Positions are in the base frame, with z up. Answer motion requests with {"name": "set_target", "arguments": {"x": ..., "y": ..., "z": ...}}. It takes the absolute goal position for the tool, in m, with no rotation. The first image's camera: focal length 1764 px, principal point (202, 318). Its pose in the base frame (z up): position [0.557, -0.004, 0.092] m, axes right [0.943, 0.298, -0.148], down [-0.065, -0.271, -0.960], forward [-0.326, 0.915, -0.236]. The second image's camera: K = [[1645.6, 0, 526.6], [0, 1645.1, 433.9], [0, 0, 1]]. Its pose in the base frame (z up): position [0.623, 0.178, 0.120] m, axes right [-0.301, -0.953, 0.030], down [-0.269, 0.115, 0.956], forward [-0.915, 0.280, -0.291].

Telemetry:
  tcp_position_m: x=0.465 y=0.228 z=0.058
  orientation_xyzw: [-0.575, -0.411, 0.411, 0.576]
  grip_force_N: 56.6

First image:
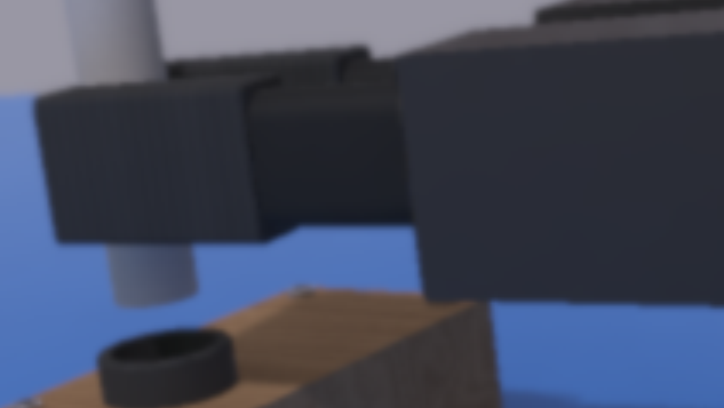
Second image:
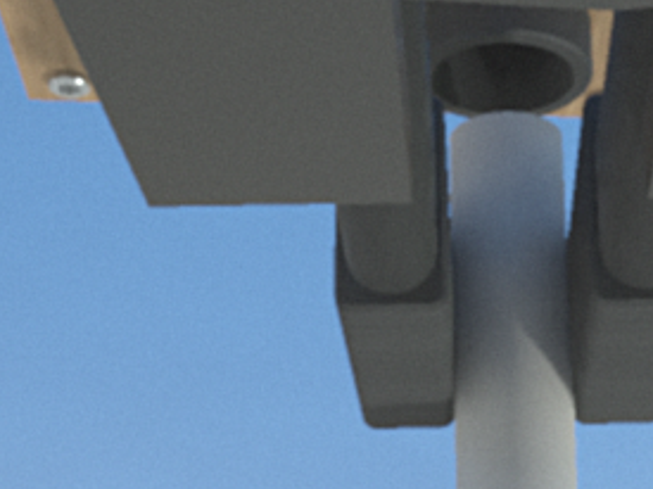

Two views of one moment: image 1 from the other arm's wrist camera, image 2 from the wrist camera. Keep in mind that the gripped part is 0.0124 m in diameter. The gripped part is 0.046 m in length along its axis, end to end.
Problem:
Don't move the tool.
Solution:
{"name": "set_target", "arguments": {"x": 0.465, "y": 0.228, "z": 0.058}}
